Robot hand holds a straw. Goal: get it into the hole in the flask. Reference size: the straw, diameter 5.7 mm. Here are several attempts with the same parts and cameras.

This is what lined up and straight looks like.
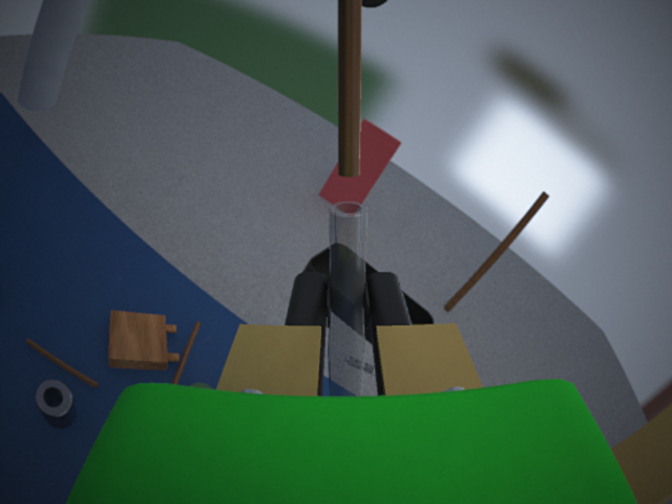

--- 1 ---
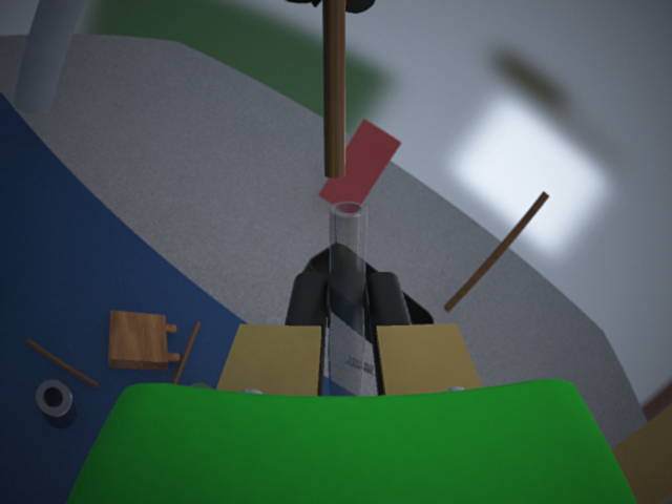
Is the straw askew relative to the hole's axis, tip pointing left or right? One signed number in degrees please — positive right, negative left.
0
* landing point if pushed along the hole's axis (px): (334, 204)
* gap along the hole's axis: 9 mm

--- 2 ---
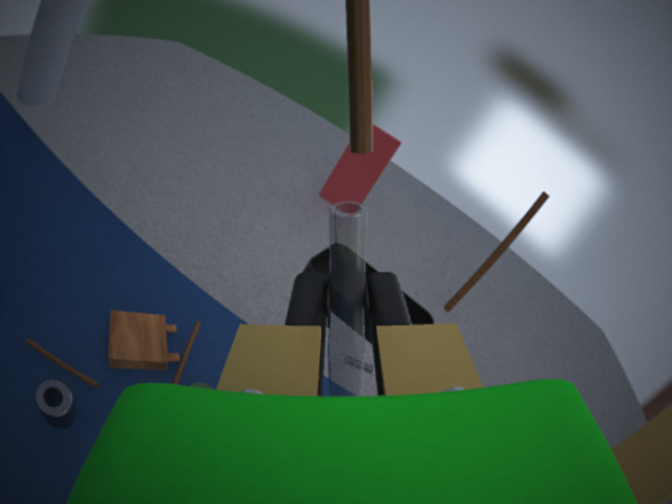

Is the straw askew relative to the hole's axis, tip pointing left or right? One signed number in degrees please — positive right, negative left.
+2
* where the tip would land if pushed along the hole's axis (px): (359, 211)
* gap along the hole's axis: 17 mm

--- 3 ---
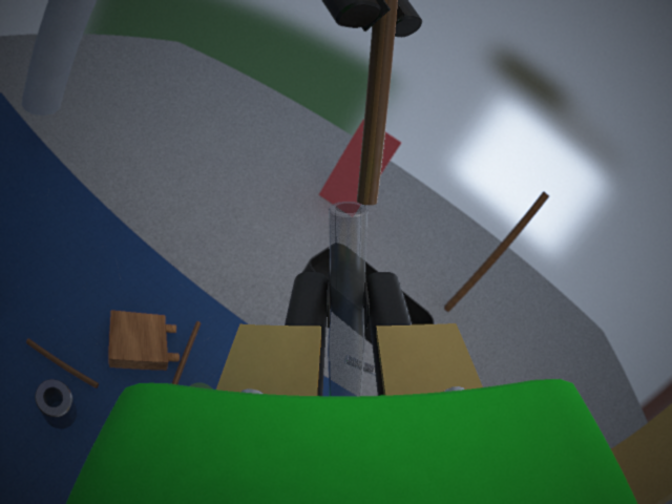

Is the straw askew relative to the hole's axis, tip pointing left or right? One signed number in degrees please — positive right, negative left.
-4
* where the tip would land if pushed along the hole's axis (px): (366, 207)
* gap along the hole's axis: 2 mm

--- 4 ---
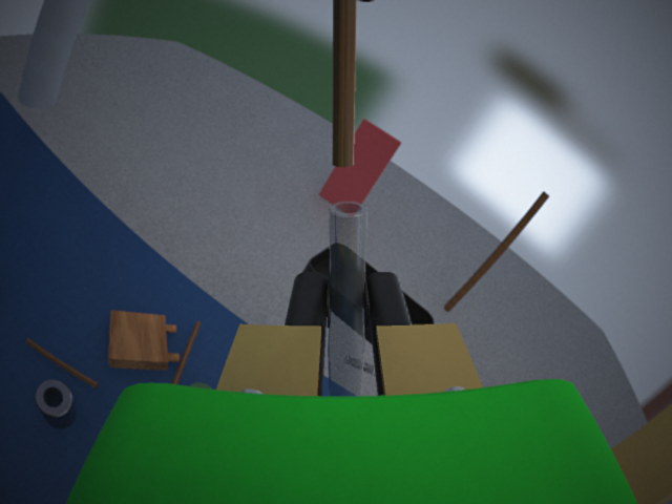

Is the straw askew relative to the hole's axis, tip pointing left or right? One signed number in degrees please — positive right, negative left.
0
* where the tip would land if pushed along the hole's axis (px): (342, 206)
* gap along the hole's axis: 12 mm

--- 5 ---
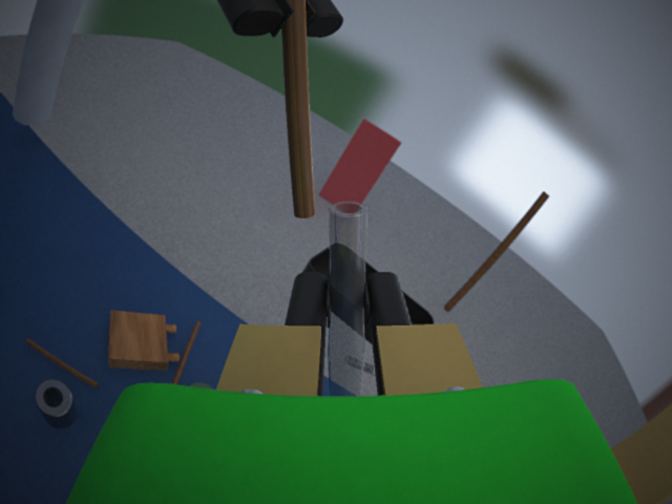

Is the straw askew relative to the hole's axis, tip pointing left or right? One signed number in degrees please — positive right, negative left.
+1
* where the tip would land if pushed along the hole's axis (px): (304, 214)
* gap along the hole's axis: 0 mm

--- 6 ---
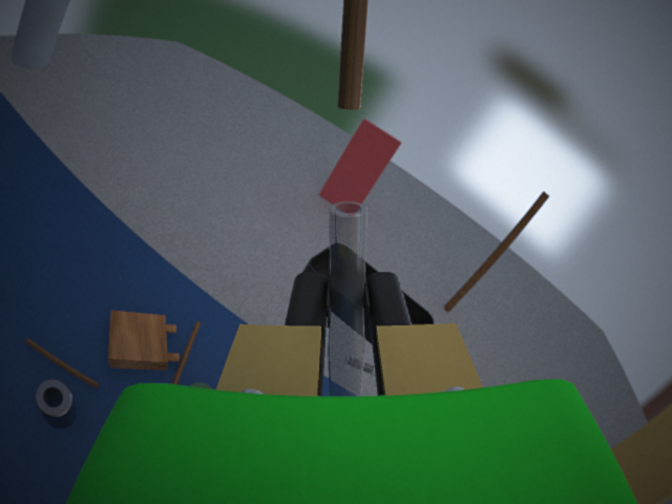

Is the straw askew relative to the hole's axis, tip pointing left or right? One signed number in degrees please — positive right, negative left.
-3
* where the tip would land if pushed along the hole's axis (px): (347, 208)
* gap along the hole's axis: 28 mm

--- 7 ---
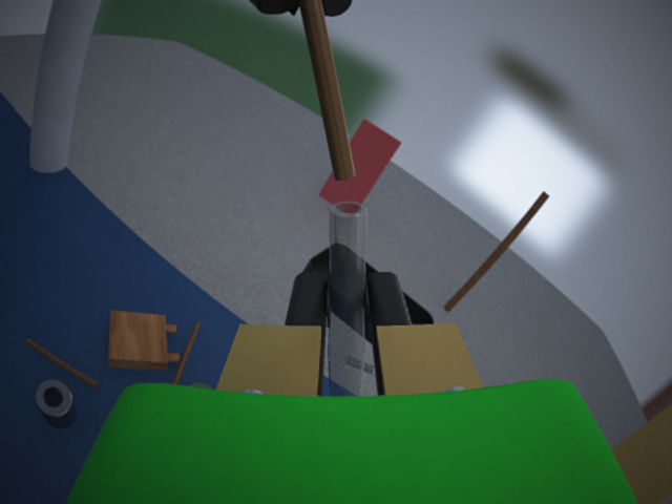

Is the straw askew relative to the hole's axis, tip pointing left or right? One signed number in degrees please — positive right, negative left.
+11
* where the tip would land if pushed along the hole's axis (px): (344, 206)
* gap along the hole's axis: 9 mm
